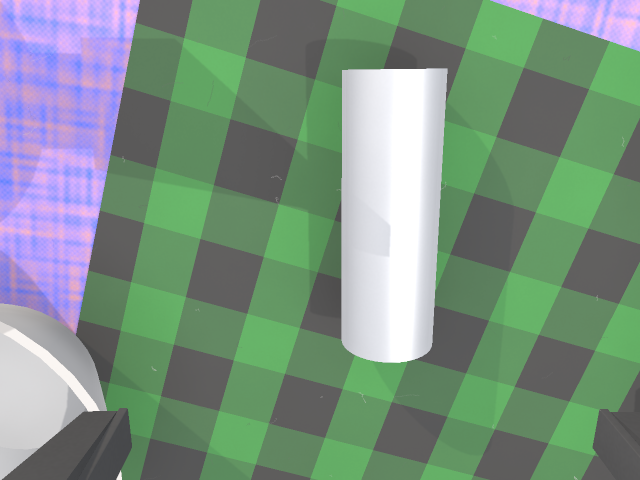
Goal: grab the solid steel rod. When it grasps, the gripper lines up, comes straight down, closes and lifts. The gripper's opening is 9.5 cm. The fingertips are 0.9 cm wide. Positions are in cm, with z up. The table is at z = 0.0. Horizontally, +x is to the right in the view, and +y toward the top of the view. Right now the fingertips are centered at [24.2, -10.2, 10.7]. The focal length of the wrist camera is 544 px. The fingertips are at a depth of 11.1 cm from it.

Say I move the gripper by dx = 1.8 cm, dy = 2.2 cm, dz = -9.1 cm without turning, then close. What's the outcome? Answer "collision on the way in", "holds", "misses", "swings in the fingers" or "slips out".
holds

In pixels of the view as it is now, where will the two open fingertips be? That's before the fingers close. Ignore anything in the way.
[260, 213] and [529, 214]

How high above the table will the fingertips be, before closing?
1.6 cm

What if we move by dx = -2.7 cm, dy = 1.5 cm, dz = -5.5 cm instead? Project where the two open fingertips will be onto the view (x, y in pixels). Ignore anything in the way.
[93, 267] and [417, 268]

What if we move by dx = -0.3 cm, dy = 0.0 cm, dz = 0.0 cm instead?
[113, 427] and [578, 427]

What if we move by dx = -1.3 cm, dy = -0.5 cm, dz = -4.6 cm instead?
[138, 342] and [469, 343]
